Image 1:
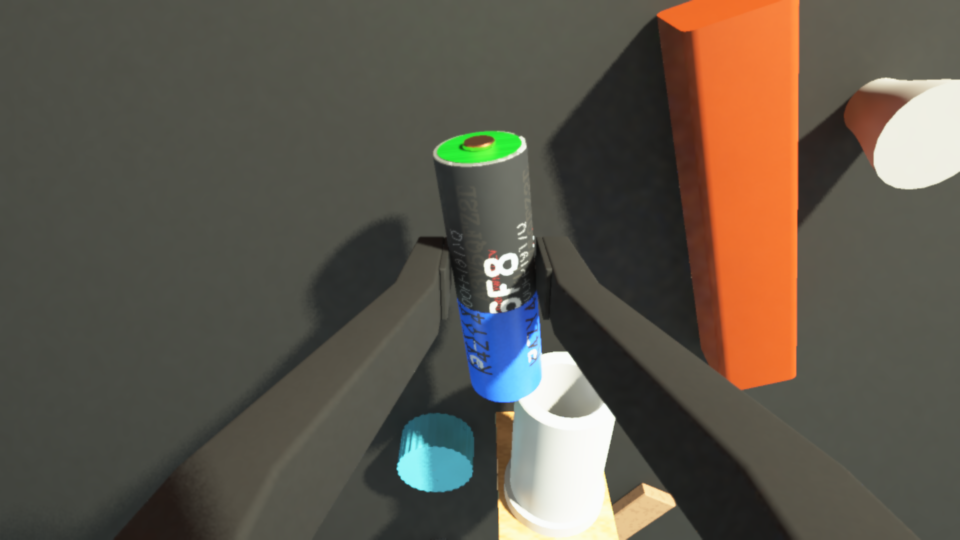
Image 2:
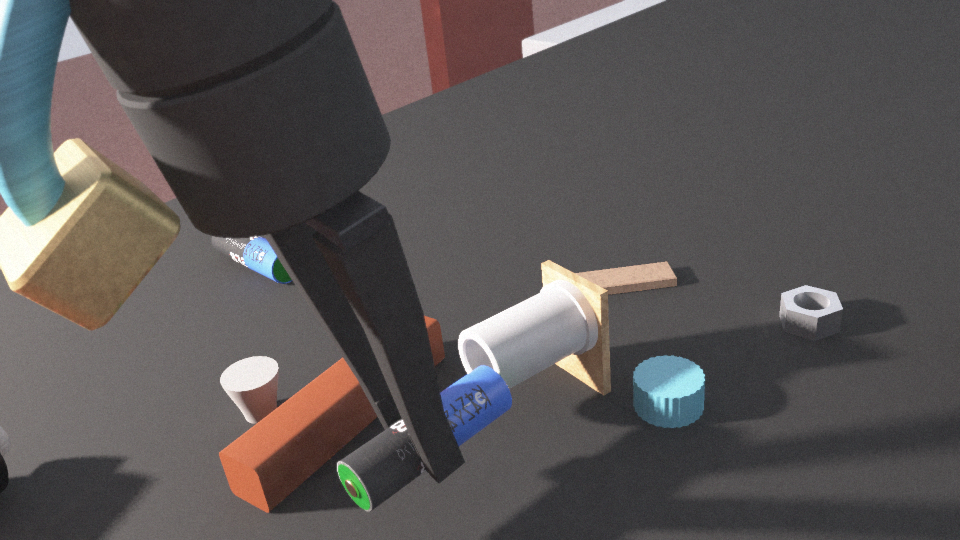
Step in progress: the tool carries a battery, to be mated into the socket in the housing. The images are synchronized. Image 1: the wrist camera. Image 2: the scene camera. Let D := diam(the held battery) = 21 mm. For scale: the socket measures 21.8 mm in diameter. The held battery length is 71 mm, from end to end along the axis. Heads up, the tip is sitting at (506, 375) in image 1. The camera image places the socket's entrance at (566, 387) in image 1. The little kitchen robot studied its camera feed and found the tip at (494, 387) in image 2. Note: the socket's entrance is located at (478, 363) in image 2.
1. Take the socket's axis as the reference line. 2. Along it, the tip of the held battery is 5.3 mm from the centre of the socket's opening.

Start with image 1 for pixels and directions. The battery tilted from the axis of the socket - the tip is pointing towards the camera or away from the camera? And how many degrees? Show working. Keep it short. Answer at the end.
If it were straight, the battery would be seen about 44° from end-on
It's seen about 46° from end-on
Its tail end leans 46 - 44 = 2° away from the camera, so its tip points towards the camera
=> towards, 2 degrees

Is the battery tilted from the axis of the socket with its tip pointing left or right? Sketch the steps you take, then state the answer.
Tip at (506, 375)
50 mm back along its center line: (488, 225)
If it were straight, that would be at (512, 227)
The difference has a component of 24.4 px left
At about 4.15 px/mm, that's 24.4 / 4.15 = 5.9 mm
Its tail end leans asin(5.9 / 50) = 7° that way, so its tip points right
=> right

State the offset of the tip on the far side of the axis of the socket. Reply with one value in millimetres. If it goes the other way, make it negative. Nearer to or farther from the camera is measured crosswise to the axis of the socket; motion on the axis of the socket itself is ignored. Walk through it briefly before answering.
Image 1: tip at (506, 375), socket at (566, 387)
Image 2: tip at (494, 387), socket at (478, 363)
Let g be the gap along the axis, d the offset away from image 1's camera, and s the offset to the right in image 1
s ≈ -17.8 mm
In image 1 it looks 0.3 mm out along the axis: 0.69 g + 0.72 d + 0.06 s = 0.3
In image 2 it looks 11.4 mm across the axis (down is positive): 0.65 d - 0.76 s = 11.4
Solving: g = 5.4 mm, d = -3.3 mm
=> -3.3

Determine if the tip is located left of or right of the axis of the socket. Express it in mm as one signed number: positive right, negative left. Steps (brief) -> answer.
Tip at (506, 375), socket at (566, 387)
Gap along the axis ≈ 5.3 mm
Pushed straight in, it lands at (506, 388)
Its miss has a component of 60.2 px left
Scale that way ≈ 3.37 px/mm
Offset = 60.2 / 3.37 = 17.9 mm
=> -17.9
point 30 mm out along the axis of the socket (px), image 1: (577, 309)
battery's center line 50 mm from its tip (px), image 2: (397, 456)
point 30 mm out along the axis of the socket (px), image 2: (419, 394)
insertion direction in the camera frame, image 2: [0.80, -0.37, 0.47]
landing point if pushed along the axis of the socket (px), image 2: (504, 381)
